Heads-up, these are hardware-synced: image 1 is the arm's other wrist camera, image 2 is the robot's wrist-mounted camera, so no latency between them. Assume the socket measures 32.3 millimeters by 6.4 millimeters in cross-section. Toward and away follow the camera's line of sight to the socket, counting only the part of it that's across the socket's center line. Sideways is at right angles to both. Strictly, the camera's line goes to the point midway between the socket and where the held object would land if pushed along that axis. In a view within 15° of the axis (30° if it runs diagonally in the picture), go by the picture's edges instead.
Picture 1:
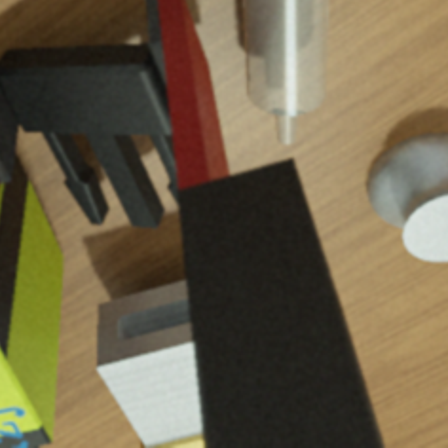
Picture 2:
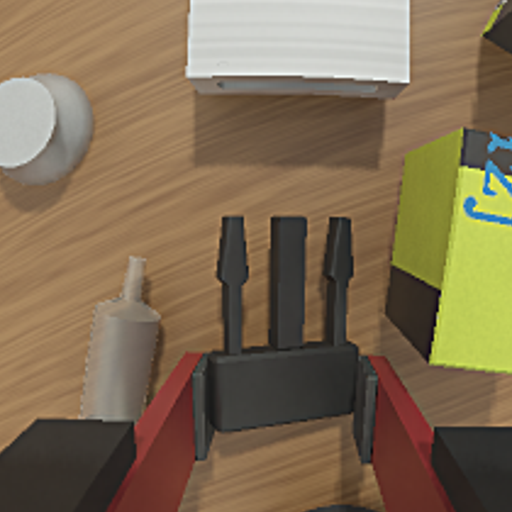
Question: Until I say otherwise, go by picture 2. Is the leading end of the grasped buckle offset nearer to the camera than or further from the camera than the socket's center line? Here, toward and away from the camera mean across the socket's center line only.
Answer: Further

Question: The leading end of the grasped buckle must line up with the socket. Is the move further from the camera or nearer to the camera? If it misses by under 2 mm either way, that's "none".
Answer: Nearer

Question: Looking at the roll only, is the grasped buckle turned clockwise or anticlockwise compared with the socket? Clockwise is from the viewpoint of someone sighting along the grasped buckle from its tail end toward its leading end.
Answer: Clockwise

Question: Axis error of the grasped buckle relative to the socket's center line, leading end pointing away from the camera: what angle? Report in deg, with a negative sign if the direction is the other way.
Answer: 0

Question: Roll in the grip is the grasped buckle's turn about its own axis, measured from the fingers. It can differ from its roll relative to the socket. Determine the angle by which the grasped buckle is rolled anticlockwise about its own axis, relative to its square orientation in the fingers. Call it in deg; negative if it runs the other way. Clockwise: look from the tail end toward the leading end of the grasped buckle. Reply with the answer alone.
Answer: -24
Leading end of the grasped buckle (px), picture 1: x=149, y=219
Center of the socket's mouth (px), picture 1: x=184, y=311
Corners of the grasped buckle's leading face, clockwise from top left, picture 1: x=98, y=206, x=212, y=214, x=205, y=234, x=90, y=224
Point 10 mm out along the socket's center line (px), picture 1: x=170, y=284
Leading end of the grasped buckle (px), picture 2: x=288, y=215
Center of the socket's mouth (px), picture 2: x=297, y=85
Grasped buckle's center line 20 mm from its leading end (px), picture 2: x=286, y=308
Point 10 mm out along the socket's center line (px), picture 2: x=296, y=131
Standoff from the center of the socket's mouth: 27.6 mm
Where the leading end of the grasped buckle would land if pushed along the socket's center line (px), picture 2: x=291, y=88
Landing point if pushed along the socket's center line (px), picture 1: x=187, y=298
